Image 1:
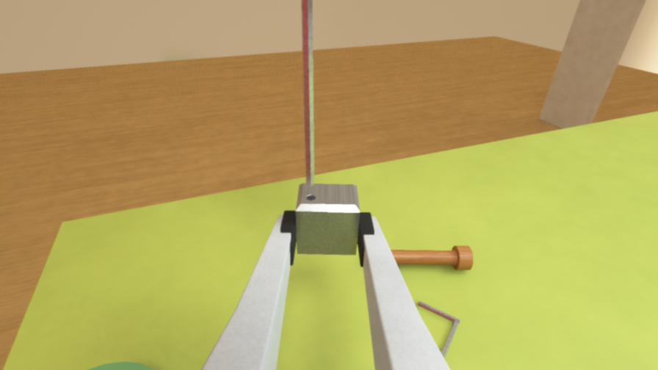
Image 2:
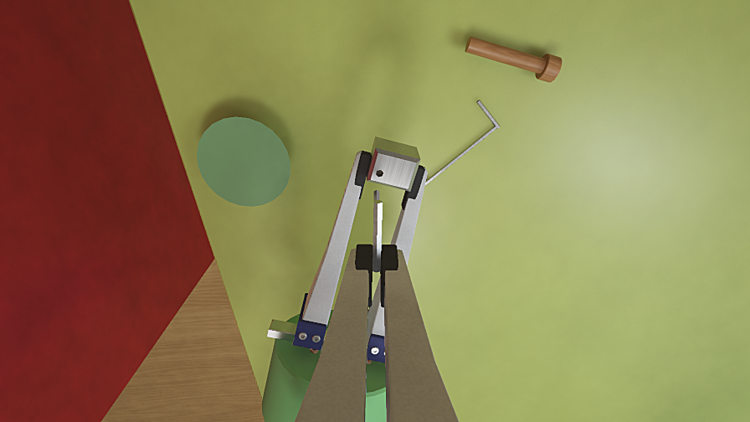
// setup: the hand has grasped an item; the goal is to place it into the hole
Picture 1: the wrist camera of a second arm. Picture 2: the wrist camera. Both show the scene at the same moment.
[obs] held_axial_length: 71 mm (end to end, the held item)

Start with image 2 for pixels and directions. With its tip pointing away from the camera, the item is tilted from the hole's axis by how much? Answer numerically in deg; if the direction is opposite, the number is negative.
1
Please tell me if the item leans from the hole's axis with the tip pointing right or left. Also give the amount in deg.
0°
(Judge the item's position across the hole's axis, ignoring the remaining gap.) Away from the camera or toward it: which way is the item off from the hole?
away
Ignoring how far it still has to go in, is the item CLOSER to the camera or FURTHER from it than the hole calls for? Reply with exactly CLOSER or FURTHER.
FURTHER
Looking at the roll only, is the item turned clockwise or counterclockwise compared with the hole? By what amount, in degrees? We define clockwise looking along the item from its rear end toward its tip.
Hard to tell from this view: somewhere between 8° clockwise and 32° counterclockwise. A closer look or another angle would help.
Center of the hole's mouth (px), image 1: [310, 197]
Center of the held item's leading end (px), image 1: [310, 183]
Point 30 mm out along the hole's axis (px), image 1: [310, 124]
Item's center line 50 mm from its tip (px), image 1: [307, 30]
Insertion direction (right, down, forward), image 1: [-0.02, 0.84, 0.55]
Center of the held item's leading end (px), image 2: [376, 192]
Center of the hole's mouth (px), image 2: [379, 173]
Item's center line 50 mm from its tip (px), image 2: [376, 240]
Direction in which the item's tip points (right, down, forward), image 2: [0.01, -0.43, 0.90]
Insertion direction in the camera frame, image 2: [0.00, -0.45, 0.90]
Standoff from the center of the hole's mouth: 10.3 mm
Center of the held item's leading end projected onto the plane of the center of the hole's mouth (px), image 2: [376, 185]
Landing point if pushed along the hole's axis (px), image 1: [310, 207]
